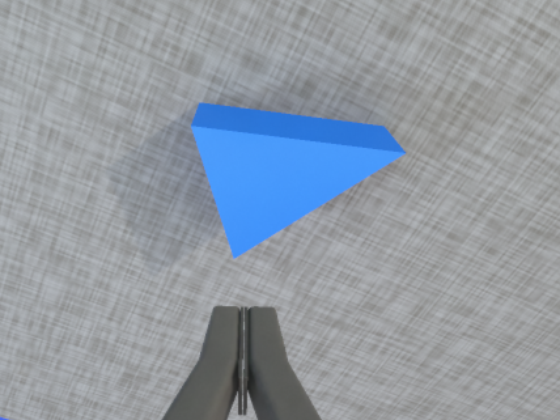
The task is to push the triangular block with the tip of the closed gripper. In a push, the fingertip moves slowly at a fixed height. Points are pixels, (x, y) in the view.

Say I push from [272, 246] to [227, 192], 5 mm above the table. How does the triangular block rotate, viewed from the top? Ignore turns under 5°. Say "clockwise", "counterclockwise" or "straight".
clockwise
